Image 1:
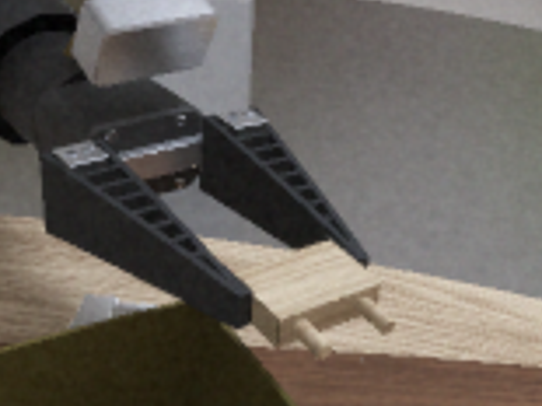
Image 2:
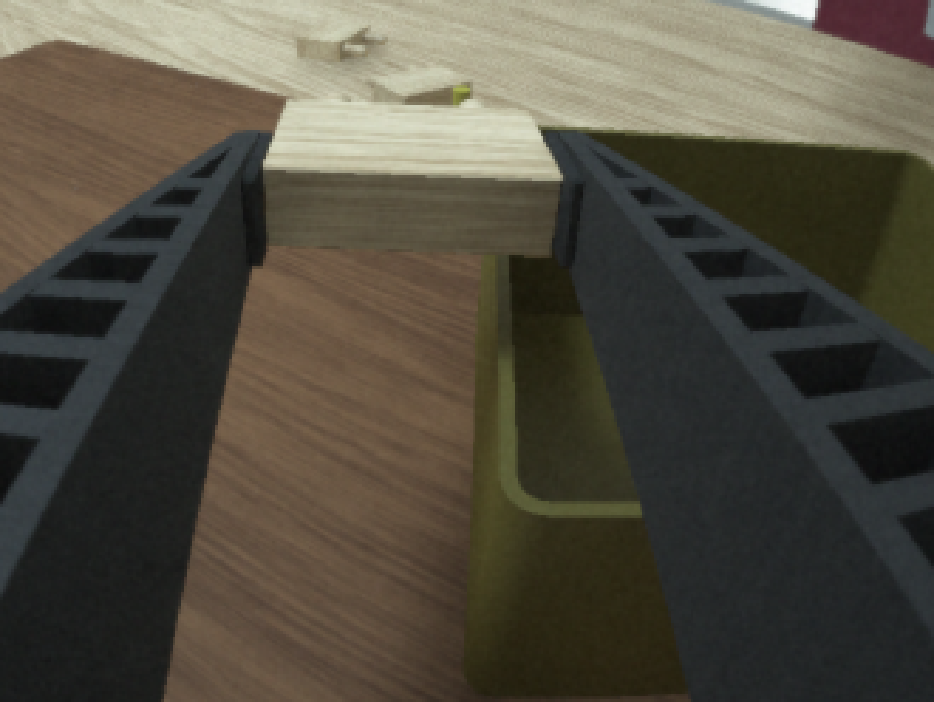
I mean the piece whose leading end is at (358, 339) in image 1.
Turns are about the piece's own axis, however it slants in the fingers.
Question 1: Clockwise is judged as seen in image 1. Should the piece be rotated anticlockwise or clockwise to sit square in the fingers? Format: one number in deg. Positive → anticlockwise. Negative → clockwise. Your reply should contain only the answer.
-3
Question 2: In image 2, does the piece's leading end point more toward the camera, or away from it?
away
